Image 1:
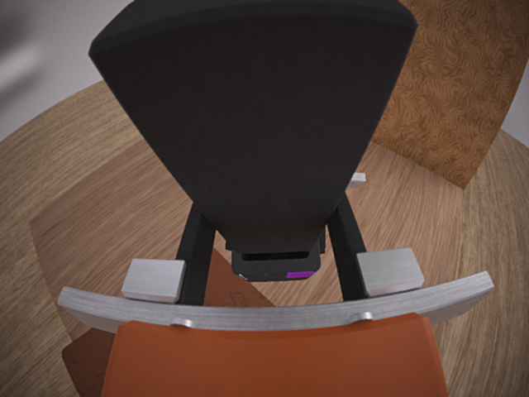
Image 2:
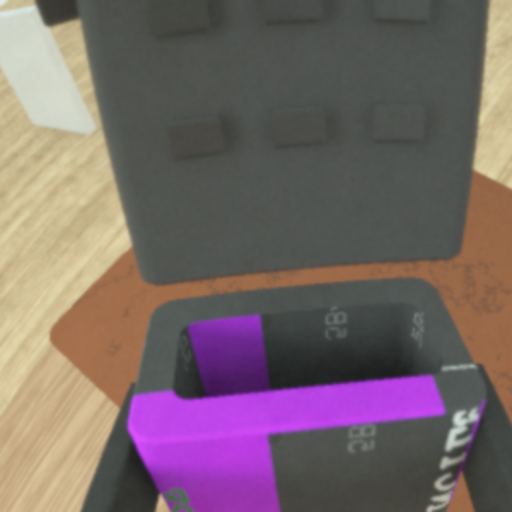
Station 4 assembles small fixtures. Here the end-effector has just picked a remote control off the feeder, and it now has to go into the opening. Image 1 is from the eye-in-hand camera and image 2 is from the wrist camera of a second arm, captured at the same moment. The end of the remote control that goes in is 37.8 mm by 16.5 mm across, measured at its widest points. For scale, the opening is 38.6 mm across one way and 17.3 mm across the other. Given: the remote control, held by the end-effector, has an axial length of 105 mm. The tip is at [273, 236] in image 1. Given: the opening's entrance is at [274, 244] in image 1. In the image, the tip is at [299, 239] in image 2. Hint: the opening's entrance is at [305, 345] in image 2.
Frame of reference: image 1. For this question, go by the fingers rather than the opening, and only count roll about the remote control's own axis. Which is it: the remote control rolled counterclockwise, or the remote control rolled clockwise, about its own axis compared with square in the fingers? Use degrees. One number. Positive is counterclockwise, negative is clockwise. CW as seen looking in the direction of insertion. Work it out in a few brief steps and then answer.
Across its tip, its midline runs from [237, 237] to [309, 234]
Square in the fingers, that would run from [237, 237] to [309, 234]
So it's rolled about 0°
So: 0
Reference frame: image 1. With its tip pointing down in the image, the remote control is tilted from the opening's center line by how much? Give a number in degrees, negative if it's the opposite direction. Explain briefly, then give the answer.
Tip at [273, 236]
50 mm back along its center line: [268, 191]
If it were straight, that would be at [268, 191]
The difference has a component of 0.0 px up in the image
At about 3.09 px/mm, that's 0.0 / 3.09 = 0.0 mm
Its tail end leans asin(0.0 / 50) = 0° that way
So: 0
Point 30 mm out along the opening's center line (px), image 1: [272, 229]
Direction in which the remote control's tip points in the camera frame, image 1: [0.06, 0.41, 0.91]
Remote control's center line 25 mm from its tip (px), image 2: [287, 37]
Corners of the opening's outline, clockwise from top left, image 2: [180, 324], [417, 301], [449, 373], [170, 402]
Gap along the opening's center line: 17.6 mm
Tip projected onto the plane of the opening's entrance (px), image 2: [305, 345]
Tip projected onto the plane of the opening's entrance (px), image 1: [274, 244]
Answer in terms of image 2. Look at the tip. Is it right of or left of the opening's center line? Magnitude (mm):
0.0 mm
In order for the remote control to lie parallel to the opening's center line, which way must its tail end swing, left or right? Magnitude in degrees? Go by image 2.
0°
